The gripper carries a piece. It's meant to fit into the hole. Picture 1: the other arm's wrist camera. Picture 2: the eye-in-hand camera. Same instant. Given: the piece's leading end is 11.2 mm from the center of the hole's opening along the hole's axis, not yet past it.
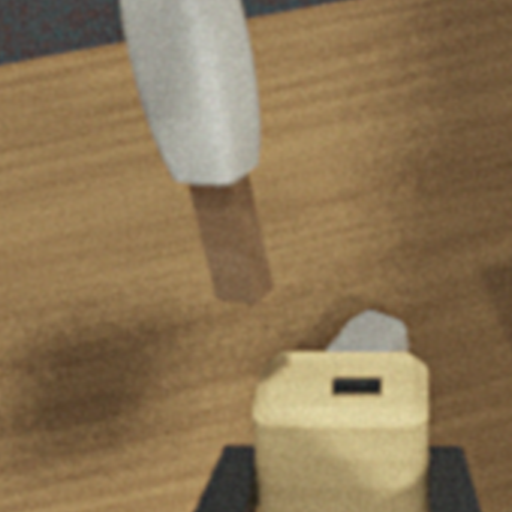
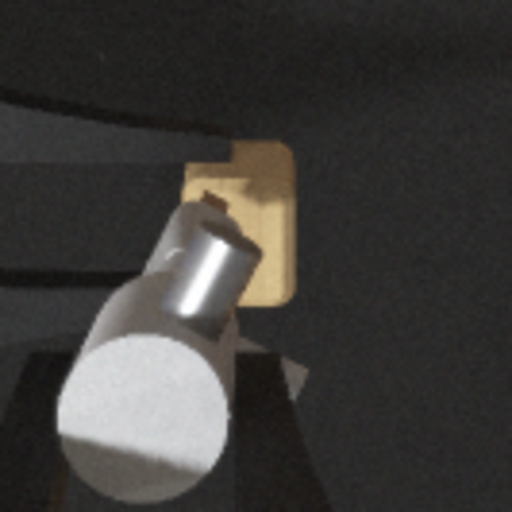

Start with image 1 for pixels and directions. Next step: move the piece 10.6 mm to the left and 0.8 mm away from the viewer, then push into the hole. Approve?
No. That move goes the wrong way. Tilt the piece's rear end 9° to the right, pivoting on its tip. Turn it 27° anticlockwise, as seen from its rear end. Move the piece 10.6 mm to the right and 0.8 mm away from the viewer. Then slide it straight in.
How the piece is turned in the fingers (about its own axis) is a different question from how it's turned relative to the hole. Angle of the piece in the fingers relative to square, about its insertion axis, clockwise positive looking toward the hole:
+27°
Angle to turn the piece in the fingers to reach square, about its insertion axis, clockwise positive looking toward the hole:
-27°
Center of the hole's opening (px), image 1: (357, 386)
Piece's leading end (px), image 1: (245, 294)
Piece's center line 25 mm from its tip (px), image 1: (189, 50)
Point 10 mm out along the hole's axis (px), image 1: (354, 298)
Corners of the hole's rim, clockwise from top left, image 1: (333, 377), (382, 377), (381, 395), (331, 395)
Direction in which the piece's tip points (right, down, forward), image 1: [0.14, 0.95, 0.28]
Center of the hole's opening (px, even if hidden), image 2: (226, 258)
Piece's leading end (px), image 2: (208, 212)
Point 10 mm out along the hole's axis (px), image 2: (224, 290)
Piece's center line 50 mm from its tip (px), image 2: (172, 326)
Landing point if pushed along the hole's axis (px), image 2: (211, 180)
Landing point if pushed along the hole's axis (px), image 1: (251, 393)
